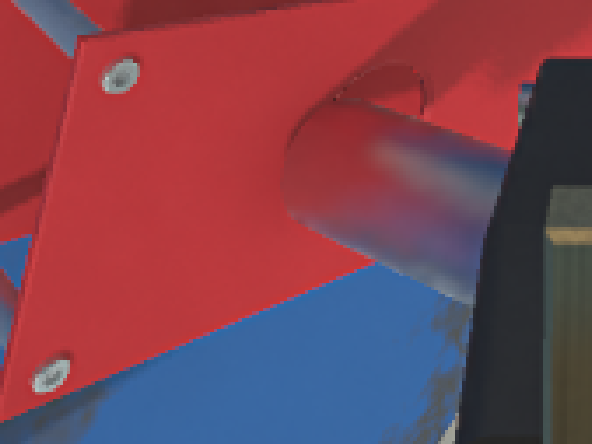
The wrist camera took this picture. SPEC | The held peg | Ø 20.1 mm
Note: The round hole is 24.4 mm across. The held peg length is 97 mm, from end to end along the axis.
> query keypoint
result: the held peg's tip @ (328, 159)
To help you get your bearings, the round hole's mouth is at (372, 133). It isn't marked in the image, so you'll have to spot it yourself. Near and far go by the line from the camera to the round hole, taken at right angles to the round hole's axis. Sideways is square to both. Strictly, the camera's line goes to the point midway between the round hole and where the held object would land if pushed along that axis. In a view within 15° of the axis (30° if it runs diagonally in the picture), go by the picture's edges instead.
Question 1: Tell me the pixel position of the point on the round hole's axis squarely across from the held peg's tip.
(380, 139)
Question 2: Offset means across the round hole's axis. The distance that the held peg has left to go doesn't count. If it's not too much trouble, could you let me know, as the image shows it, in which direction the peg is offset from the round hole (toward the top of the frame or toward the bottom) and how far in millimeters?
Toward the bottom of the frame, 7 mm
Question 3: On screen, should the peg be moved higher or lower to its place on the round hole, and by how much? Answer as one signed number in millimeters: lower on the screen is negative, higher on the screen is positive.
+7 mm
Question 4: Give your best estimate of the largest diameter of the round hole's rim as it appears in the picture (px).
157
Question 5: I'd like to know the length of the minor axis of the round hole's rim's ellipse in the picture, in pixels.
87
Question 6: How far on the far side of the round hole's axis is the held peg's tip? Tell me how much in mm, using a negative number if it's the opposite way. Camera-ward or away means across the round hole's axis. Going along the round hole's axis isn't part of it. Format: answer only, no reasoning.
-7
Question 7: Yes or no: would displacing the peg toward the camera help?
No
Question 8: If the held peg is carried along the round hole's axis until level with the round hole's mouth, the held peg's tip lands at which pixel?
(320, 152)
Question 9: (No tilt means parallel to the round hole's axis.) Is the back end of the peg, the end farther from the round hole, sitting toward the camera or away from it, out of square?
Toward the camera
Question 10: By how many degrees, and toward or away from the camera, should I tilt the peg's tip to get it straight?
10 degrees, toward the camera.
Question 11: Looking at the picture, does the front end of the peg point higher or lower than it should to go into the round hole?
lower
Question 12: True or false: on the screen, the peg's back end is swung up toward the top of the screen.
True
